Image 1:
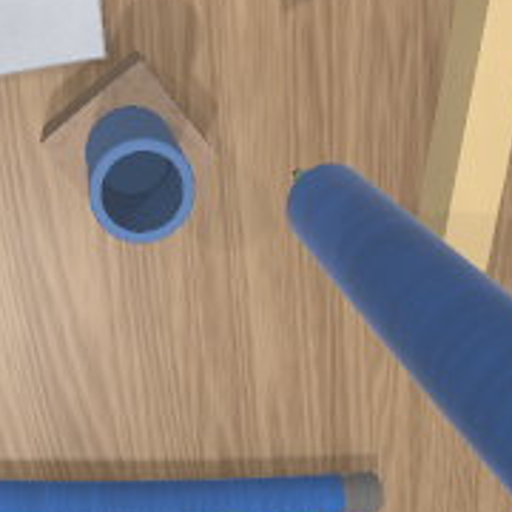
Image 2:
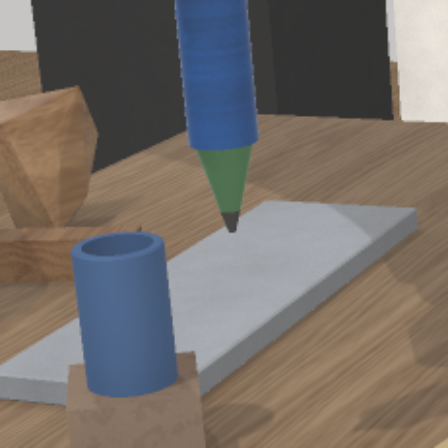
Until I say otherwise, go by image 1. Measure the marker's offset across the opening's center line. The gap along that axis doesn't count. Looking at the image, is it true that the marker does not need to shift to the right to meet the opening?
Yes
